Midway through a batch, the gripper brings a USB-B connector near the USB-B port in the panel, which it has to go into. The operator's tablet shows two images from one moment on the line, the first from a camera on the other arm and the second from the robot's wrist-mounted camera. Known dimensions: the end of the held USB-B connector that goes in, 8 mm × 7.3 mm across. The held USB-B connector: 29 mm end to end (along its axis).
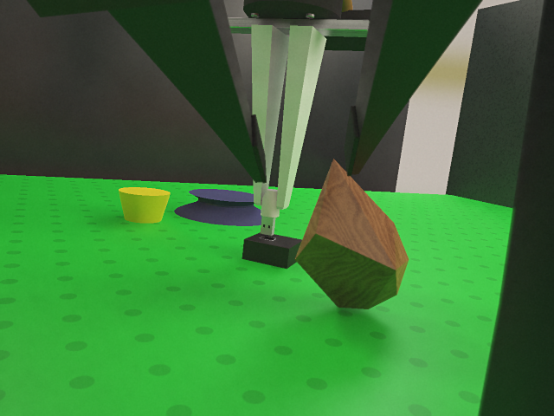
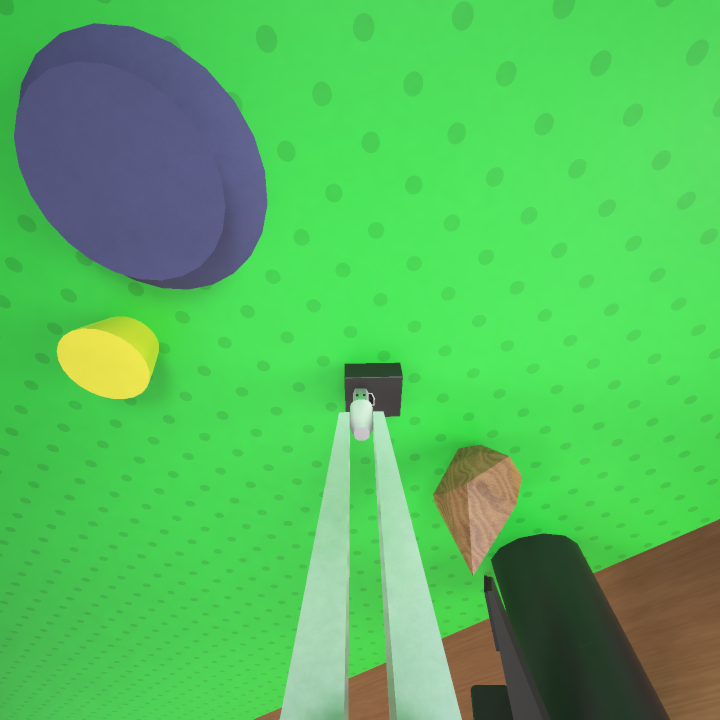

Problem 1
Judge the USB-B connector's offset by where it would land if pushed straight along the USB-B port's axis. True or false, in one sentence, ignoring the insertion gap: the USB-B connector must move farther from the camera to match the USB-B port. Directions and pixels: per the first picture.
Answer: False, it must not move farther from the camera.
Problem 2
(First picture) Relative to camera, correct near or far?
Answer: Near
